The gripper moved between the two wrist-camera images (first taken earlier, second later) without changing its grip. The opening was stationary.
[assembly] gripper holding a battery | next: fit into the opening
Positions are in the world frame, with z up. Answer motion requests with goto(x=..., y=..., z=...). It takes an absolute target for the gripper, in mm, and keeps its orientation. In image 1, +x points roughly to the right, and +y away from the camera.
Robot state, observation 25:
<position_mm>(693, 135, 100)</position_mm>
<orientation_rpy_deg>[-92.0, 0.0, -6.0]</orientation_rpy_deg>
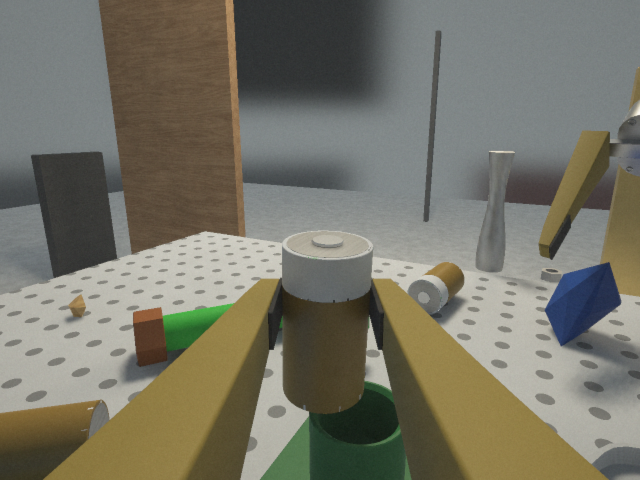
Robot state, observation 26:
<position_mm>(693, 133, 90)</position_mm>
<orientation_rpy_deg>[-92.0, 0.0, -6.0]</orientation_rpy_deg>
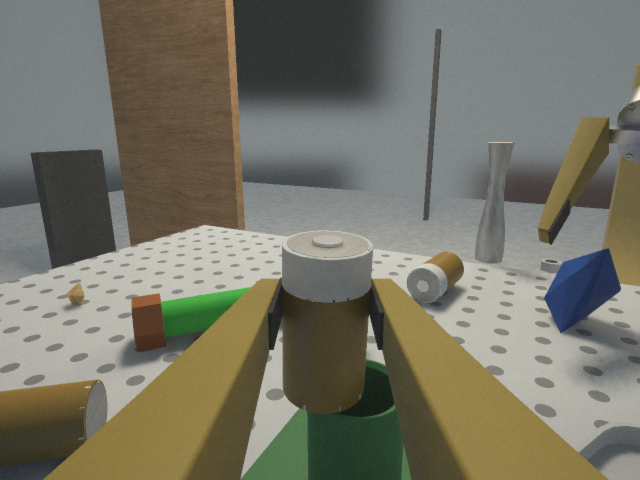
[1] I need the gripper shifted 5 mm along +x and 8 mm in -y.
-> goto(x=698, y=125, z=90)
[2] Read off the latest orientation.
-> [-92.0, 0.0, -6.0]
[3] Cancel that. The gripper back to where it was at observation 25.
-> goto(x=693, y=135, z=100)
